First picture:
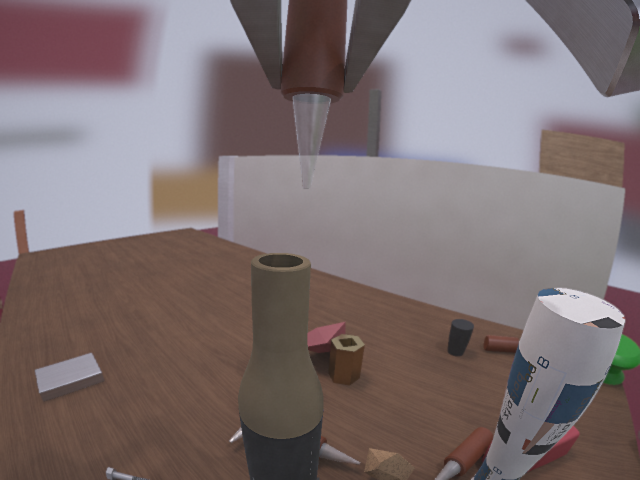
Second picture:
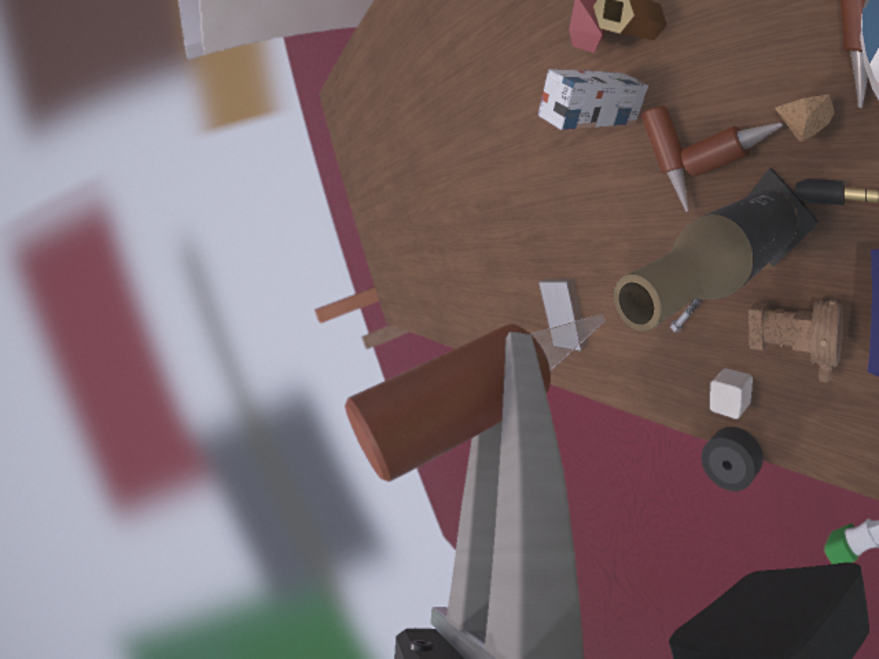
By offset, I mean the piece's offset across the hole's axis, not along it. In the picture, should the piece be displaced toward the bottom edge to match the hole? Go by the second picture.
Yes

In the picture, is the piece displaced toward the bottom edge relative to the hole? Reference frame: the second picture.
No

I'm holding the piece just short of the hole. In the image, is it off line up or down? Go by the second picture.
up

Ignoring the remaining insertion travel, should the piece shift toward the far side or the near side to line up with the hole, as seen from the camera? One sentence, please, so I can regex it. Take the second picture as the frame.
It should shift toward the far side.
